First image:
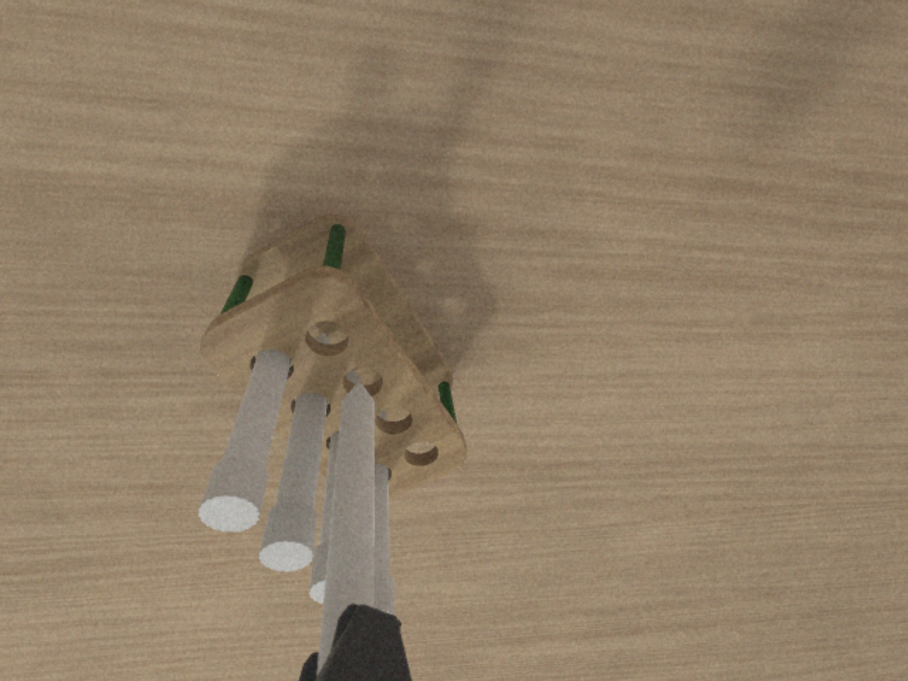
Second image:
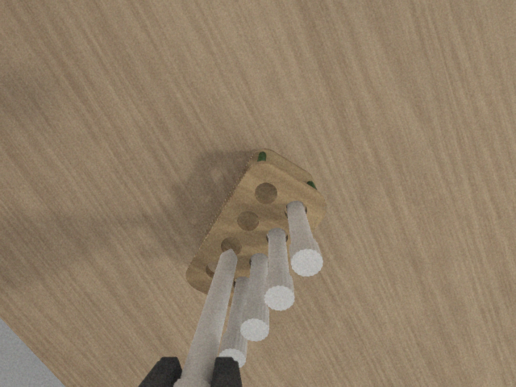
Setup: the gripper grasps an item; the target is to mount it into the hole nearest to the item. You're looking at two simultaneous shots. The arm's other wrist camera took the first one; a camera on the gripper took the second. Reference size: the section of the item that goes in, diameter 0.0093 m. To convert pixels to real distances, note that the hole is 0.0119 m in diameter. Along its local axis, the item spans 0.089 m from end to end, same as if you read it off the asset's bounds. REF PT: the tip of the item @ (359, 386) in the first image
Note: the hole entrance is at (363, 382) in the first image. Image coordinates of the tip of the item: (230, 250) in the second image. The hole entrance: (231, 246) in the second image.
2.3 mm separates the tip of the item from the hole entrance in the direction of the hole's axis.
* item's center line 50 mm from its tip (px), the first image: (351, 536)
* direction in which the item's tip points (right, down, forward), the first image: [-0.13, -0.56, 0.82]
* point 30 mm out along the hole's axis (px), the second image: (222, 279)
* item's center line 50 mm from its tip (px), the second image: (212, 317)
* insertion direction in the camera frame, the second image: [0.05, -0.32, 0.95]
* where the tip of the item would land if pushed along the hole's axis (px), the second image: (231, 248)
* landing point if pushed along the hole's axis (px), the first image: (359, 381)
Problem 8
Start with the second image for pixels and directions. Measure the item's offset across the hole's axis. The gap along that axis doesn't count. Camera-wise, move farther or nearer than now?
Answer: Nearer
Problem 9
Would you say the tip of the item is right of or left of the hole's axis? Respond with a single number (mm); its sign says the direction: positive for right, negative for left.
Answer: 0.3
